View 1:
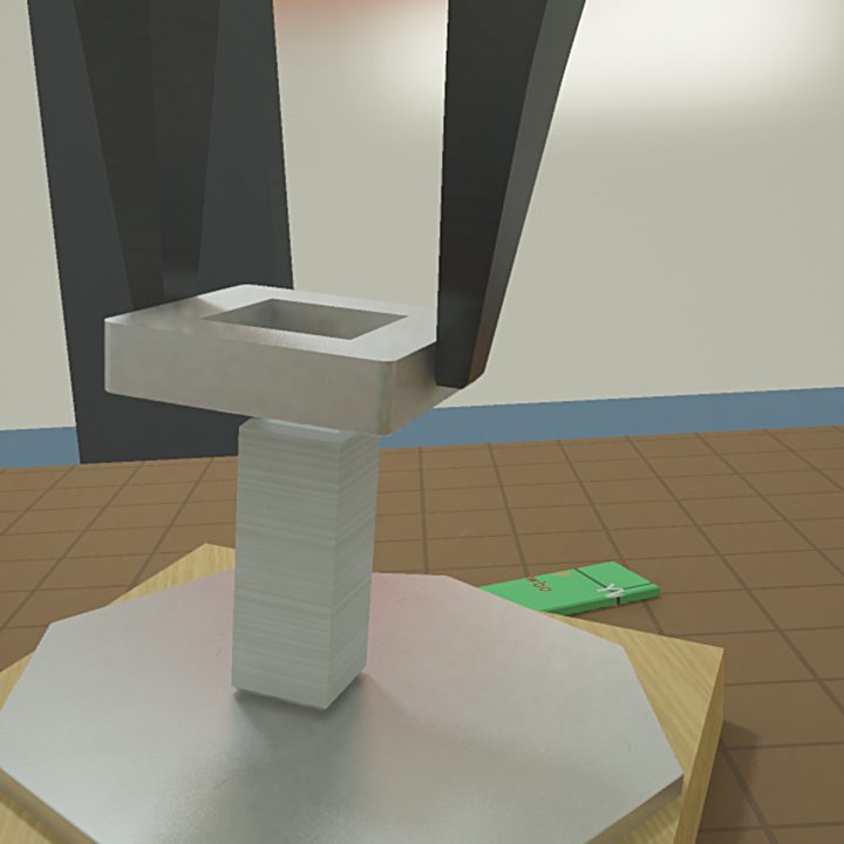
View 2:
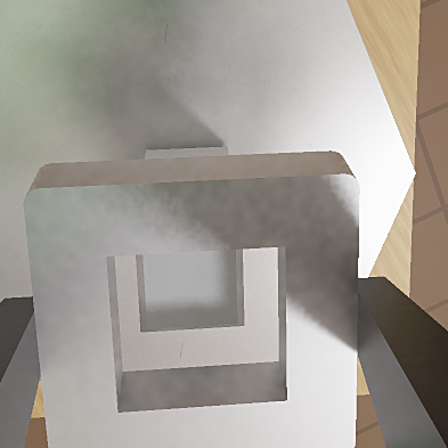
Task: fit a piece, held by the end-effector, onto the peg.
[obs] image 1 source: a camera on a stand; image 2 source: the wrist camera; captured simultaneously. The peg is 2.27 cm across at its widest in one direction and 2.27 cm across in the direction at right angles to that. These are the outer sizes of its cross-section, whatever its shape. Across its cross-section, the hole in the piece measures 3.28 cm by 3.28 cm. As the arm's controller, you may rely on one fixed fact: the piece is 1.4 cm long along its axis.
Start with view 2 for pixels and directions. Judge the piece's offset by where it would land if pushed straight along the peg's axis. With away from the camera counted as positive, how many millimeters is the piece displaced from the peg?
-1 mm
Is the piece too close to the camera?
Yes.
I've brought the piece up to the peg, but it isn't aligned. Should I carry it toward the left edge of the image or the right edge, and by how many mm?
The left edge, 2 mm
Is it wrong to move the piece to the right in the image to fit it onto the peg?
Yes
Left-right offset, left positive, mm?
-2 mm
